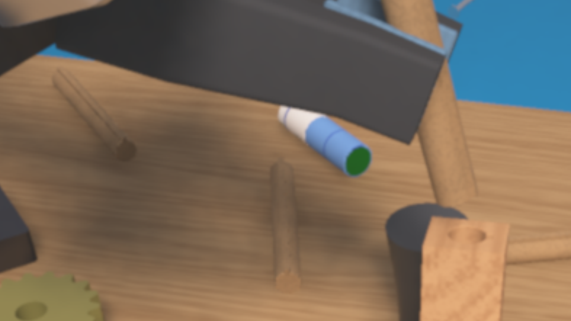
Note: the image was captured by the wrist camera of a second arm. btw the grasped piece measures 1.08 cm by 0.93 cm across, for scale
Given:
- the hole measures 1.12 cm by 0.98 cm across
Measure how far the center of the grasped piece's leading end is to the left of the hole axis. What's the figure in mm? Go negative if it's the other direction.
4

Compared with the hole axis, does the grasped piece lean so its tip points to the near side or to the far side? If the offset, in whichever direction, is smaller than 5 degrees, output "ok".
Far side

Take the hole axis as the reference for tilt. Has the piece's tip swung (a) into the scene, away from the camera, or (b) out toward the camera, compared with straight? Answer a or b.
a

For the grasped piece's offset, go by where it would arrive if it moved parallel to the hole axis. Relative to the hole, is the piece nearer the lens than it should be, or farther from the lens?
Farther

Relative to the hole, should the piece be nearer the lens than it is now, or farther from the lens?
Nearer

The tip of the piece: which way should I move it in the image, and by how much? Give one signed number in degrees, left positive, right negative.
14°

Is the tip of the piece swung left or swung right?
It's swung right.

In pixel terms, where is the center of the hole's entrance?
[467, 234]

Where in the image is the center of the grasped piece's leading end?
[453, 196]

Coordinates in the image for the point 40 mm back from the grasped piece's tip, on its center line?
[416, 51]

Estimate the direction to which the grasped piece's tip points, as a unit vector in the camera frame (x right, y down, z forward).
[0.20, 0.71, 0.68]

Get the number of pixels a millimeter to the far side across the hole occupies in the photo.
1.8

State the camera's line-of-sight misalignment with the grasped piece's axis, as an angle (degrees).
56 degrees

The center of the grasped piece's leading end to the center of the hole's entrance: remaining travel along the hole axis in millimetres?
9 mm

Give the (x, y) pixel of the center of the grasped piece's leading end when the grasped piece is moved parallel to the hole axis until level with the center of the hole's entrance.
[452, 228]

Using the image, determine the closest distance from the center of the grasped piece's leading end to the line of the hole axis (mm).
5 mm
